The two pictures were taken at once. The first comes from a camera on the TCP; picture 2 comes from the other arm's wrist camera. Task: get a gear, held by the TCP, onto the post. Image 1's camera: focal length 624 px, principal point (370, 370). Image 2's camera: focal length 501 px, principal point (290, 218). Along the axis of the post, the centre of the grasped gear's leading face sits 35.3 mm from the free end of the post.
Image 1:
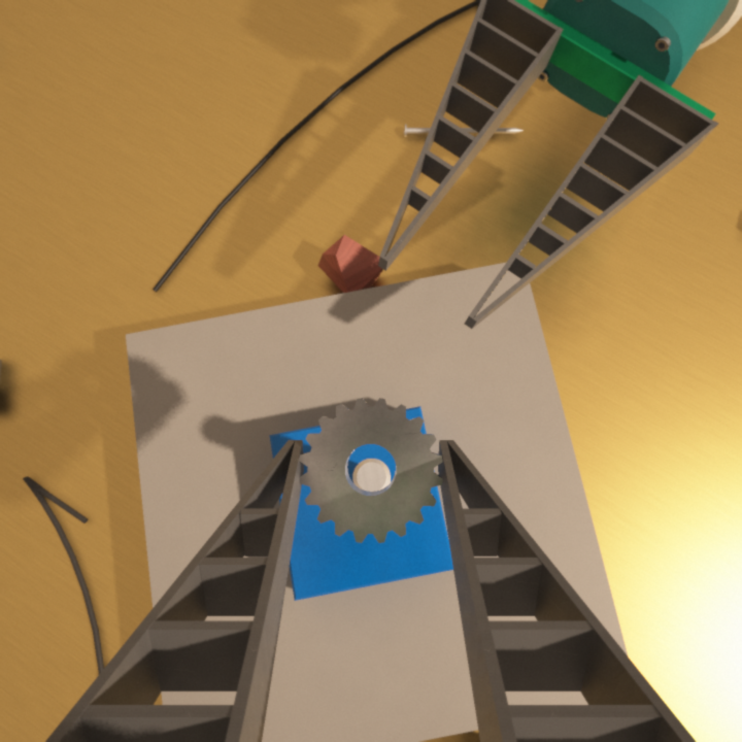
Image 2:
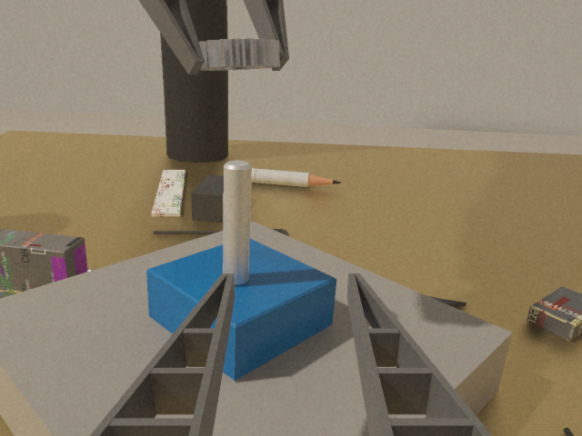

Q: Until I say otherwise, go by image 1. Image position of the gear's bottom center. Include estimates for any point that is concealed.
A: (371, 467)

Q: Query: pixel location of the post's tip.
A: (371, 477)

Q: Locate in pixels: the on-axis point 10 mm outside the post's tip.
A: (370, 474)

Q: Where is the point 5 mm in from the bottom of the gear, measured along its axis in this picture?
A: (371, 468)

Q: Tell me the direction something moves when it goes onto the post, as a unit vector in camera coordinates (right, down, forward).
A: [0.03, 0.23, 0.97]

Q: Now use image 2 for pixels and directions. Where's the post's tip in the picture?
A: (237, 163)

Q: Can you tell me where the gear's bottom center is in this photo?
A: (236, 68)

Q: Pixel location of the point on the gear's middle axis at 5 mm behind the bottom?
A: (235, 53)

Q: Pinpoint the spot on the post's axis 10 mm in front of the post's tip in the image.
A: (238, 137)

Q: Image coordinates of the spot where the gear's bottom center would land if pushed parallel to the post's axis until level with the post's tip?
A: (235, 163)

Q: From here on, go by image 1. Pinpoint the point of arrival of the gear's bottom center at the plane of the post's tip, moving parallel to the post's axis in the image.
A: (375, 476)

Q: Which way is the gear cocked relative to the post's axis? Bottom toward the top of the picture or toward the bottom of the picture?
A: up

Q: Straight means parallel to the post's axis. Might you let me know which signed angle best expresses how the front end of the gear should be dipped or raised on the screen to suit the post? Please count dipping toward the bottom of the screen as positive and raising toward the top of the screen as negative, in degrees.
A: +9°

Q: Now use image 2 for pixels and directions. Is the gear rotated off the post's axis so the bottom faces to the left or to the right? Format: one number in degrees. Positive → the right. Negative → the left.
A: +5
